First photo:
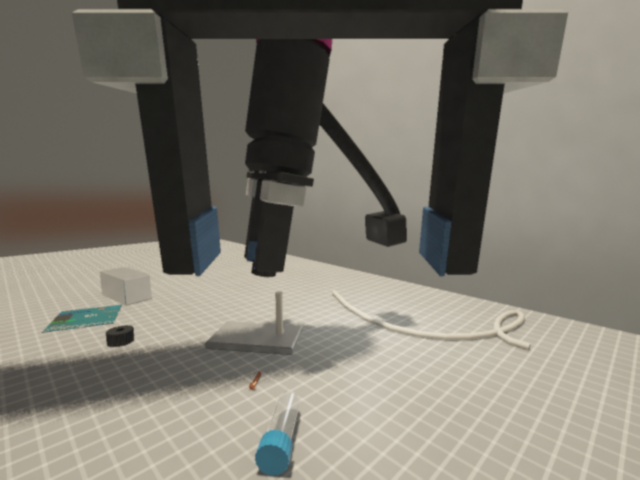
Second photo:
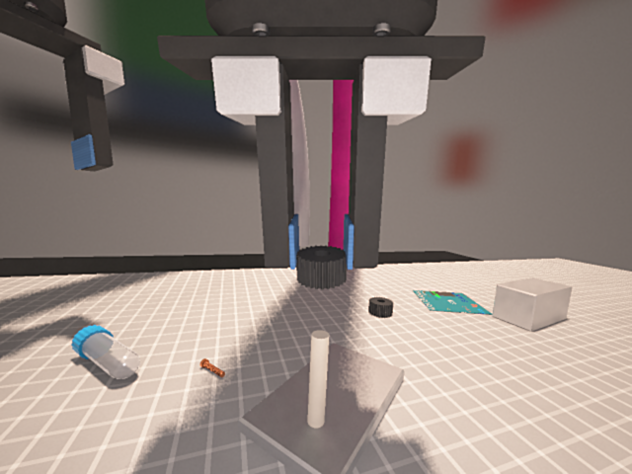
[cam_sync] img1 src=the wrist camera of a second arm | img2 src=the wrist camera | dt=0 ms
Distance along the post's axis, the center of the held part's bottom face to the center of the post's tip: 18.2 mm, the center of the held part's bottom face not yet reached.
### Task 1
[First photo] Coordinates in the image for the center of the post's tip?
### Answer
(279, 292)
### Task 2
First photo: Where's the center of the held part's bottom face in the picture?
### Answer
(263, 274)
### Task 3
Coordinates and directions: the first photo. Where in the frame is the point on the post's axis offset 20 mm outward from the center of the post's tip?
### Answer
(278, 270)
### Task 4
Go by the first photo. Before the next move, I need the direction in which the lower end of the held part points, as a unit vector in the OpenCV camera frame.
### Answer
[-0.16, 0.98, 0.13]
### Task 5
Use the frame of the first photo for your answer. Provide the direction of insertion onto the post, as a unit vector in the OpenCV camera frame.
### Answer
[-0.01, 0.99, 0.15]
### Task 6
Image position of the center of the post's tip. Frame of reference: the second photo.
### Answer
(320, 334)
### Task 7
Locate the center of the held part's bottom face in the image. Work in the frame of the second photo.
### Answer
(321, 278)
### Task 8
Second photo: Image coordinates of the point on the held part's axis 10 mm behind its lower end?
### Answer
(321, 255)
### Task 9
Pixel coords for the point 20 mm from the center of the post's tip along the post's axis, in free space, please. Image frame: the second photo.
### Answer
(322, 283)
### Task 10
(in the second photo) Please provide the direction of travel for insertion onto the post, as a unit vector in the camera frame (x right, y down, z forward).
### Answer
[-0.05, 0.99, 0.14]
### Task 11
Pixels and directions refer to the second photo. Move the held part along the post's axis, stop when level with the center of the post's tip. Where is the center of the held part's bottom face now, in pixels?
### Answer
(319, 318)
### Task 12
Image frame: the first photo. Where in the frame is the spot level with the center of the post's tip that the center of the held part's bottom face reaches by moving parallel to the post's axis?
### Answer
(263, 294)
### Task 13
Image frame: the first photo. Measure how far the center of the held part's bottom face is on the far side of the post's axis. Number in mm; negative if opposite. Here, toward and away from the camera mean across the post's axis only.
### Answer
-4
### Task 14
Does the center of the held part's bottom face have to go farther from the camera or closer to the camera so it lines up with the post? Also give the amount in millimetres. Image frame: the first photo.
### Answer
farther, 4 mm
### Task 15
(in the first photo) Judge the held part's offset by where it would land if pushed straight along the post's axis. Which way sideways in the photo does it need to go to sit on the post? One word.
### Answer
right
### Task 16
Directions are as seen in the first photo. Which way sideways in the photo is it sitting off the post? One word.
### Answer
left
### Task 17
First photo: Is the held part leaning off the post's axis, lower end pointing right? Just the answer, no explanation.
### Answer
no
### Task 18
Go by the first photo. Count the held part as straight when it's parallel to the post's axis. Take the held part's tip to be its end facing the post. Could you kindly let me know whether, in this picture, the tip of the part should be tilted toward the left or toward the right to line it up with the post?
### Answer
The tip should be tilted toward the right.
